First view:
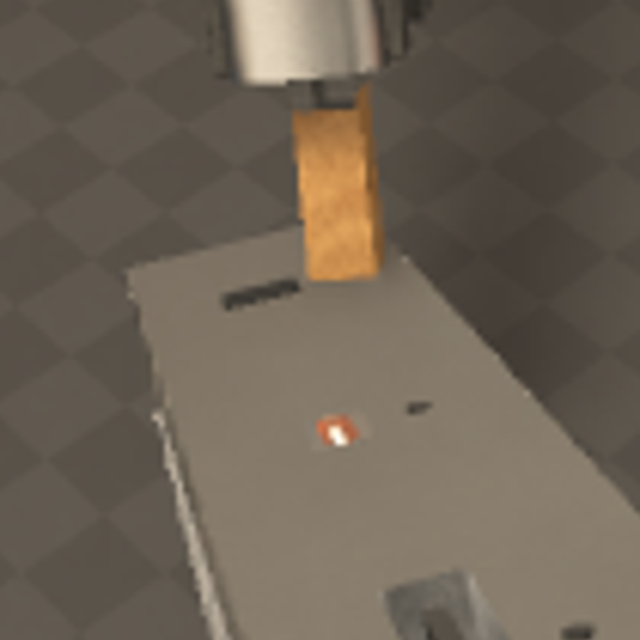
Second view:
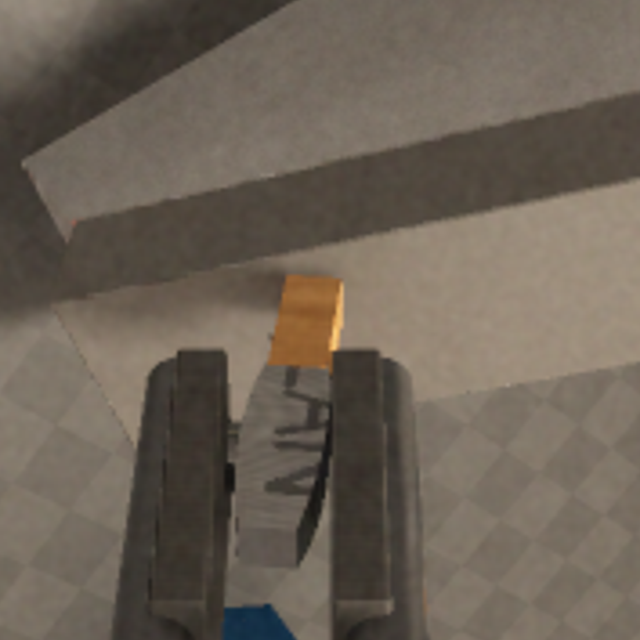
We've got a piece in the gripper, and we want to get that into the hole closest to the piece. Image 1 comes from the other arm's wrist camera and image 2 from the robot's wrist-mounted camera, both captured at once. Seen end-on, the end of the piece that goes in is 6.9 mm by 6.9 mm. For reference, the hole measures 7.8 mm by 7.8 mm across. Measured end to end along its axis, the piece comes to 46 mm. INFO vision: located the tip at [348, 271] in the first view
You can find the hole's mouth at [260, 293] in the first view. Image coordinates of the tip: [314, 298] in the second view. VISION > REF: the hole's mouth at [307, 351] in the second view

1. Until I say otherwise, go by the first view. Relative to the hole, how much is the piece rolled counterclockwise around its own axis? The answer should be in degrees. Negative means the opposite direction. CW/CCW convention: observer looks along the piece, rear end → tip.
-18
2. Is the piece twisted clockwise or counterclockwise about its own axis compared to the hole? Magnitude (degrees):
Clockwise, 18°
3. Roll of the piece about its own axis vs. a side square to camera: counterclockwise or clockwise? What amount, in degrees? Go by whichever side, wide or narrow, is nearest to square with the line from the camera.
Unclear from this view: probably between 23° clockwise and 20° counterclockwise. I'd look again from closer, or from another side.
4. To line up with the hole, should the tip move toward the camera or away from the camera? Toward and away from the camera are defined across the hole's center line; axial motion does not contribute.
Away
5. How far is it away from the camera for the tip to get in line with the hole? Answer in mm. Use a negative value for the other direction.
3.4
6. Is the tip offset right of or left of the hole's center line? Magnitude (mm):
Right, 9.4 mm
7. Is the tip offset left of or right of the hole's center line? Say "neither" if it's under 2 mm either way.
Right
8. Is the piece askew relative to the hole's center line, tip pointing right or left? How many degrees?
Left, 7°
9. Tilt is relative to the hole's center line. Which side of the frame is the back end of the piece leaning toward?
Right
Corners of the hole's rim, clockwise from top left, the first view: [220, 294], [291, 276], [300, 291], [227, 309]
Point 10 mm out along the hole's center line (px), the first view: [238, 202]
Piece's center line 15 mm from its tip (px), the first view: [333, 130]
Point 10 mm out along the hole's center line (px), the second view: [300, 405]
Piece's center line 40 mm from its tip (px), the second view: [274, 507]
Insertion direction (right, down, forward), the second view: [0.08, -0.73, 0.68]
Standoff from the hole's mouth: 0.8 mm
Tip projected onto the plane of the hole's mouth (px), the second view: [315, 294]
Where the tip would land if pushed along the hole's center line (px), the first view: [350, 279]
